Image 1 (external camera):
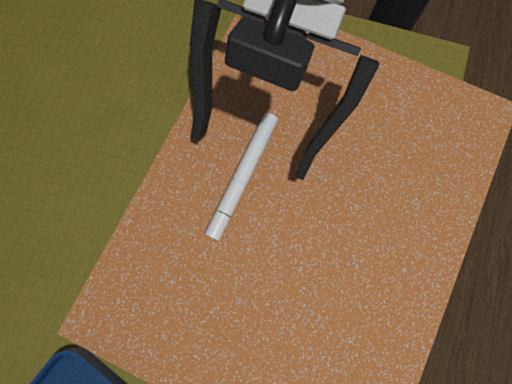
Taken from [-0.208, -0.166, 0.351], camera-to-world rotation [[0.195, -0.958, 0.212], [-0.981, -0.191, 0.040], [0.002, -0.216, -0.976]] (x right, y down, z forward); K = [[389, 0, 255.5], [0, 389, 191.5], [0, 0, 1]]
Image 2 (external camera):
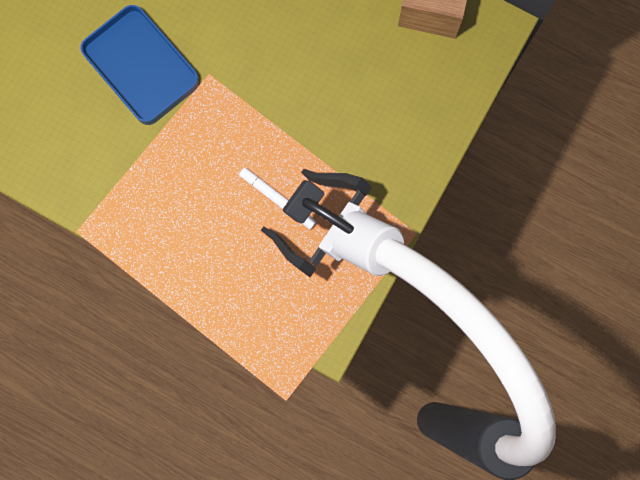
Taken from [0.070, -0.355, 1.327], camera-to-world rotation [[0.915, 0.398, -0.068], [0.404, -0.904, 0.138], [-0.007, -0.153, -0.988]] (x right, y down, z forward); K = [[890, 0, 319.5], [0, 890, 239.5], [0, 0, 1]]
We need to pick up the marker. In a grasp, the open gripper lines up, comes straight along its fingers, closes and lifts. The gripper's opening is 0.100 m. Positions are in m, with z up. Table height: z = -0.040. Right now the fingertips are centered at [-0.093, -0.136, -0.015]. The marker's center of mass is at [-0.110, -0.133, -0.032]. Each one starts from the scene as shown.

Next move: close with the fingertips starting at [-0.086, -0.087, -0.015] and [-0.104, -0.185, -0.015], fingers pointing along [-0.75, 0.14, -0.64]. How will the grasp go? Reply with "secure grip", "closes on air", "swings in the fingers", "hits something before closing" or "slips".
slips

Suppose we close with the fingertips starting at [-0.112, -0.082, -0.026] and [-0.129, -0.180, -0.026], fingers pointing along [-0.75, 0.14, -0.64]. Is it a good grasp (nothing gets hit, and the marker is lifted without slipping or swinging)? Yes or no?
Yes

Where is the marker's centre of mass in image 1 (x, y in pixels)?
[242, 175]
